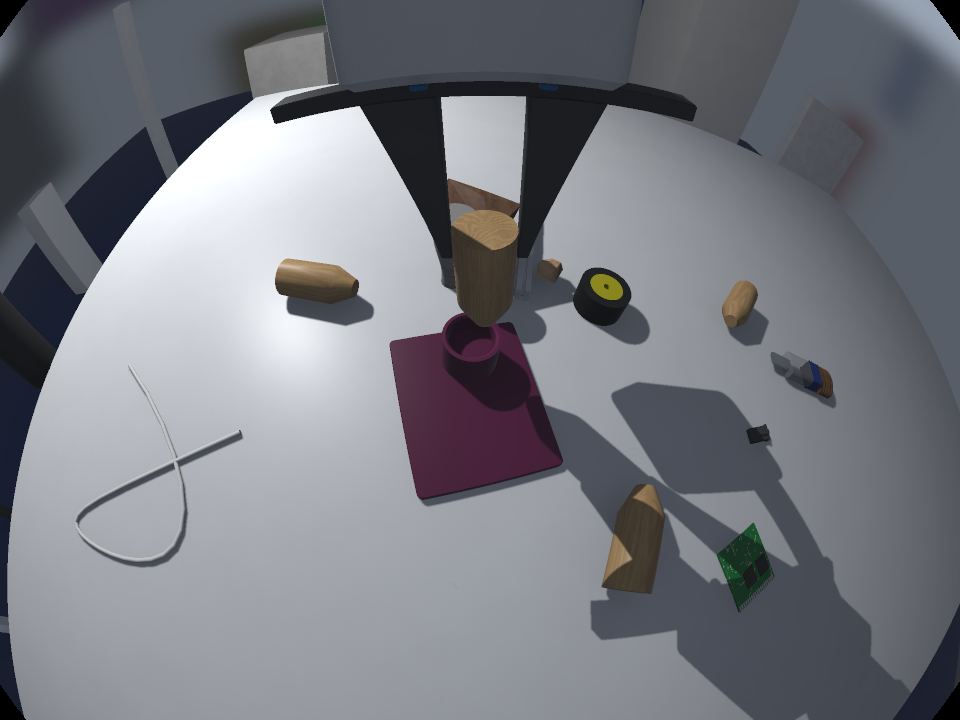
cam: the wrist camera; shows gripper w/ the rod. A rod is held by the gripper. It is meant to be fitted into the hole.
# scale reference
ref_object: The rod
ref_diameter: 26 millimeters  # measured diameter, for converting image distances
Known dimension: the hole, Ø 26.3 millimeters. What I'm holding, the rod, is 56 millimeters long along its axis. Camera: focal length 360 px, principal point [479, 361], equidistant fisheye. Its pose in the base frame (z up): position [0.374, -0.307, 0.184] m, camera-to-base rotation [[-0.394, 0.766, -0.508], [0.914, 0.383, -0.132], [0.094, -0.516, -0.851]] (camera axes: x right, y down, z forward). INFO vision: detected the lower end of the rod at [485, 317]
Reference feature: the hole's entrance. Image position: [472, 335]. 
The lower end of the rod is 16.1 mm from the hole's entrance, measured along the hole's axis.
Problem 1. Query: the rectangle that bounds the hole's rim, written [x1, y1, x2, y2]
[447, 316, 496, 356]
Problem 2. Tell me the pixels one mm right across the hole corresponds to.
1.9
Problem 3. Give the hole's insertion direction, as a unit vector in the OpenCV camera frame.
[-0.09, 0.52, 0.85]
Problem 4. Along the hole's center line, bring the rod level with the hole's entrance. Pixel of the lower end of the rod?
[481, 336]
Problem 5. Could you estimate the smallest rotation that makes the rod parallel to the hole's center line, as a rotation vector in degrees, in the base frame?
[-6, -3, 0]
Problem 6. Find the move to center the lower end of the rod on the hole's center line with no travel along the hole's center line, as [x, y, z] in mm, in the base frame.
[1.9, -4.8, 0.0]
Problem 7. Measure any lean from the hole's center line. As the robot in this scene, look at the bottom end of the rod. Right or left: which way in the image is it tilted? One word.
right
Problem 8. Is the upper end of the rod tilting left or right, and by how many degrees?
Left, 6 degrees
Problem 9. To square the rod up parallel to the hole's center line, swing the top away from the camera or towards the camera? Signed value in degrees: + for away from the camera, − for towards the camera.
1
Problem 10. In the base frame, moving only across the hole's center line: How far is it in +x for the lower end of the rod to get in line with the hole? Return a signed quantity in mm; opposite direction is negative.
1.9
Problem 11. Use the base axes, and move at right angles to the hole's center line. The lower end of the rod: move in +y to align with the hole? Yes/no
No
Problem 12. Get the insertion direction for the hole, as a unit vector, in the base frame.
[0.00, 0.00, -1.00]
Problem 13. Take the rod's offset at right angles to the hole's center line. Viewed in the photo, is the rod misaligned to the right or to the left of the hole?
Right
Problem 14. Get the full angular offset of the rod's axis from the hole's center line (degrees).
6
